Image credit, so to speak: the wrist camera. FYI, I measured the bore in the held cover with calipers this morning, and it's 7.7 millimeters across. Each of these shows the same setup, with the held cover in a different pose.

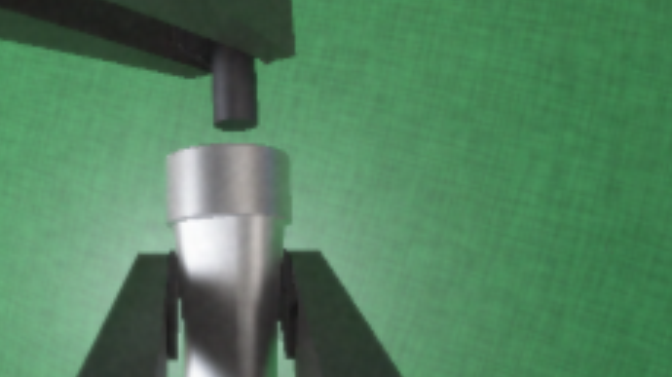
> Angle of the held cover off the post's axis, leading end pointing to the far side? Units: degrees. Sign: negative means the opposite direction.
-1

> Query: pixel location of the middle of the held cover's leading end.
(227, 158)

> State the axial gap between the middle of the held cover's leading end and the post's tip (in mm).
5.7

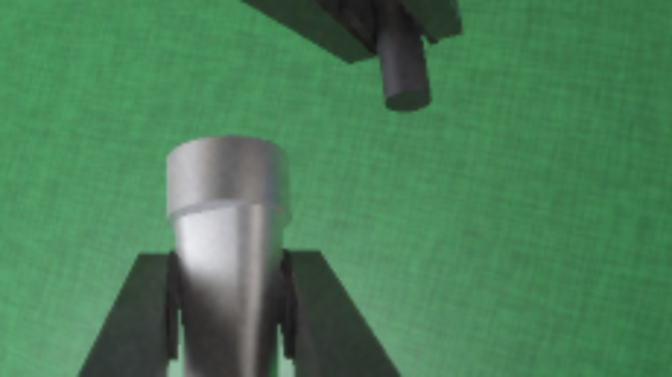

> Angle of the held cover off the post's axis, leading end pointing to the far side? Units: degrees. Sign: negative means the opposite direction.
-1

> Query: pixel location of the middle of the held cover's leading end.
(227, 159)

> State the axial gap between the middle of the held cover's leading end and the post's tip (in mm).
3.9

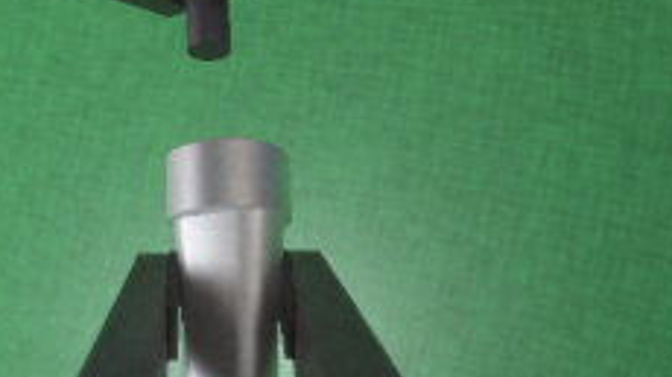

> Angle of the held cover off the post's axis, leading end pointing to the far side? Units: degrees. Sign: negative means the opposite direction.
-1

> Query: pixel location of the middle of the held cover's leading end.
(227, 158)

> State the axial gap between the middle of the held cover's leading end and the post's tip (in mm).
17.3

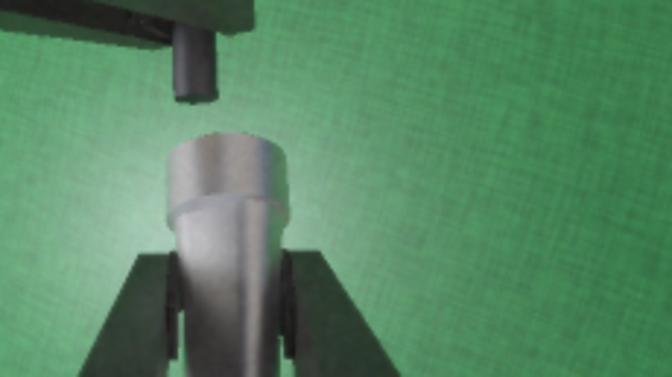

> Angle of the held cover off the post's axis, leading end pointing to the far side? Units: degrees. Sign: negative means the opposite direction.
17

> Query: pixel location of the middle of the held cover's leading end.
(226, 161)

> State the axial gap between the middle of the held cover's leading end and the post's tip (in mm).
9.6
